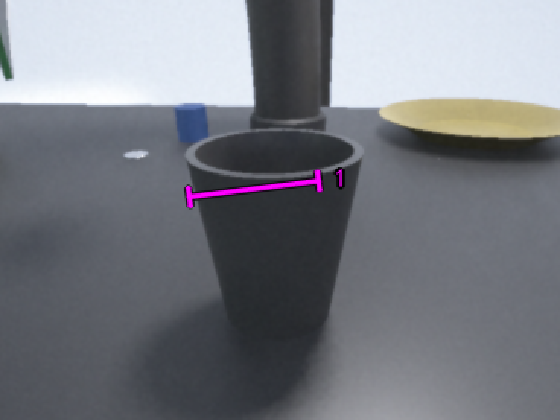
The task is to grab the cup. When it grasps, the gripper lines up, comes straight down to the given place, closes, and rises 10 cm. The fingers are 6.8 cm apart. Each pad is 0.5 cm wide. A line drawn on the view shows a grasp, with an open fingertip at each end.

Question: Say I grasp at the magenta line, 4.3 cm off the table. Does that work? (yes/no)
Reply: no
